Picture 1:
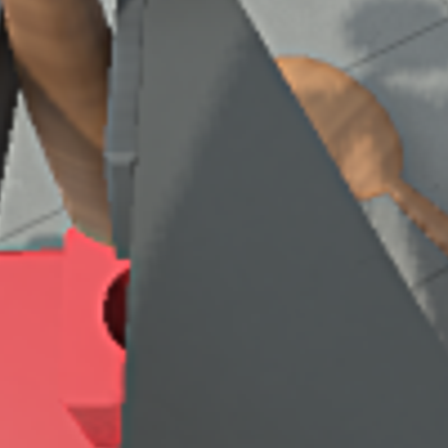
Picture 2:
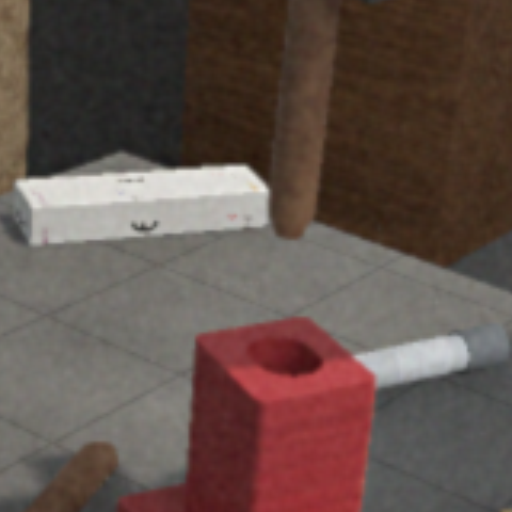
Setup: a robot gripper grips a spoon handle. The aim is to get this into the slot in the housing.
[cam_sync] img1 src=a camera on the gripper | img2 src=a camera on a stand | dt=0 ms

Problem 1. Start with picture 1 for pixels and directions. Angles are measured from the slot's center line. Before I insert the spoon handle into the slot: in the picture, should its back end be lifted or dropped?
Lifted

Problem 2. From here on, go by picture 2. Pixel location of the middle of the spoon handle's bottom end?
(288, 232)

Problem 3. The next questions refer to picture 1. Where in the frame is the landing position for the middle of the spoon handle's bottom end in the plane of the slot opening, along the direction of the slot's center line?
(129, 279)

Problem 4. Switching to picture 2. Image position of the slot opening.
(284, 356)

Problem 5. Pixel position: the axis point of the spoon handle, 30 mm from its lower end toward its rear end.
(308, 57)

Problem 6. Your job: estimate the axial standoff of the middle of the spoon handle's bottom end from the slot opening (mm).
26 mm

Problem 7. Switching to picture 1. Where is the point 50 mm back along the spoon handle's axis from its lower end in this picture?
(62, 38)

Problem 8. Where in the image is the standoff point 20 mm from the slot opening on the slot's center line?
(148, 266)

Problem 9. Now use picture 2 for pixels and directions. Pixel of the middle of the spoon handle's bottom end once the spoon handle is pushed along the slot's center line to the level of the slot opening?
(275, 369)

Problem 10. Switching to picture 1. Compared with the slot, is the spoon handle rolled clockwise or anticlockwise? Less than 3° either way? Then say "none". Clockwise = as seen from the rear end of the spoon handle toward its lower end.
Clockwise

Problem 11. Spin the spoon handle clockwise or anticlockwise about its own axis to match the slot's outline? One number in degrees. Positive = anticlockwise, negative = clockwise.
26

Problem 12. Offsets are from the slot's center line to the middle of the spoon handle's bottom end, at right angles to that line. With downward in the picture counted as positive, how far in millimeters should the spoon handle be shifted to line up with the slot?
+4 mm

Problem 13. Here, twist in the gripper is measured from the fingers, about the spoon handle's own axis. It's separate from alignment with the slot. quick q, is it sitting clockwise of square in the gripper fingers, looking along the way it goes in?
yes

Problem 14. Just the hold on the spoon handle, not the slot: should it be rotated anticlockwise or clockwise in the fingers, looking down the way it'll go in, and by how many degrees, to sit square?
Anticlockwise, 26°

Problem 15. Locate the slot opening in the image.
(156, 307)

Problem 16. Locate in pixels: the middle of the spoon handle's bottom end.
(114, 220)
